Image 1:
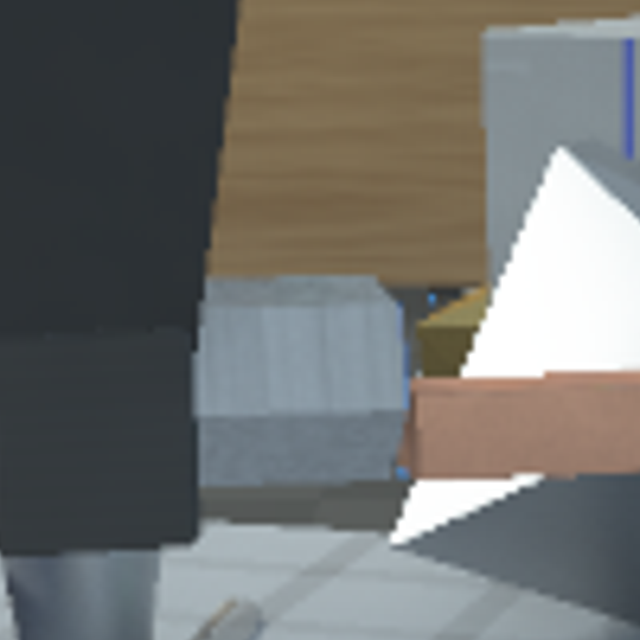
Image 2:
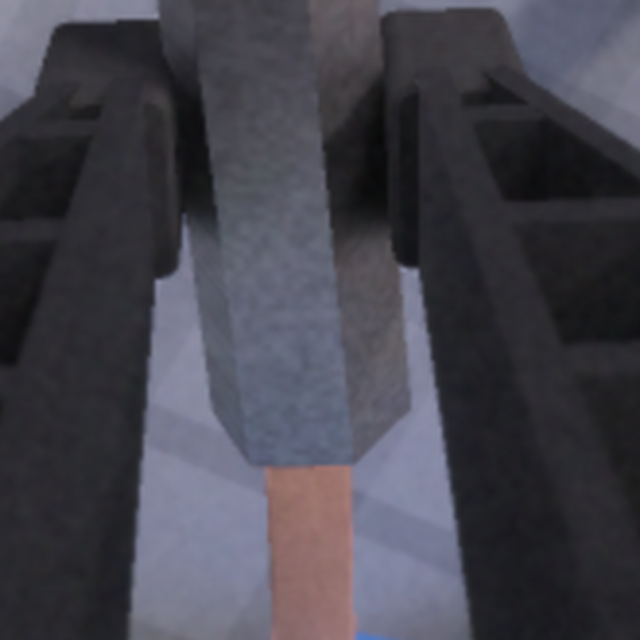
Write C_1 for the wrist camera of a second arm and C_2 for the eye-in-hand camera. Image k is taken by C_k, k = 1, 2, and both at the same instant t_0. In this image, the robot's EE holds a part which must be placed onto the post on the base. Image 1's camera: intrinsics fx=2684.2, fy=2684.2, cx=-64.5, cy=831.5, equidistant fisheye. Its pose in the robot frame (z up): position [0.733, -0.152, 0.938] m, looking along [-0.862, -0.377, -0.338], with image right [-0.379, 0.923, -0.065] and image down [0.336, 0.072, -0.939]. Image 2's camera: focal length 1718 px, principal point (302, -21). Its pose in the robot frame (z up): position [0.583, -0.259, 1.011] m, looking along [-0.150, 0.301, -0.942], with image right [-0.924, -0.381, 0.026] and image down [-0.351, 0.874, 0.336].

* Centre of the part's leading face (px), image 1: (384, 376)
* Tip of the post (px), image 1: (408, 431)
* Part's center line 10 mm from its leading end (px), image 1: (244, 380)
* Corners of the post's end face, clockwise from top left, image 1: (398, 378), (416, 394), (418, 485), (400, 466)
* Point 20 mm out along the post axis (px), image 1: (124, 447)
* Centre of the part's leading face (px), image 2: (311, 413)
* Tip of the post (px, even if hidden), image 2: (305, 401)
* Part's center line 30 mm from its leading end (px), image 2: (270, 37)
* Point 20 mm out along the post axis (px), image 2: (298, 160)
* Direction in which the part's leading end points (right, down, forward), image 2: [0.09, 0.92, 0.37]
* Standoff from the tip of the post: 2 mm
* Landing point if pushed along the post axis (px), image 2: (311, 431)
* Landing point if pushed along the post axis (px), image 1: (406, 375)
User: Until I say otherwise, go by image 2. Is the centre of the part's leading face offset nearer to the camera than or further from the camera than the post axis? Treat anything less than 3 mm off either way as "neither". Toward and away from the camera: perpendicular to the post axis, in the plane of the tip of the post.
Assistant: Nearer
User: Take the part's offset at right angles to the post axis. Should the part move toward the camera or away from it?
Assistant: away
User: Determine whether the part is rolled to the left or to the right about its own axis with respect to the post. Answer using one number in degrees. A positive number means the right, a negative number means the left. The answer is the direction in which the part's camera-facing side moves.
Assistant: 22
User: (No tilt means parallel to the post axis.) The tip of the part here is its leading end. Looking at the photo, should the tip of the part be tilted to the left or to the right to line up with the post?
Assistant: To the left.
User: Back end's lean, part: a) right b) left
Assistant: b
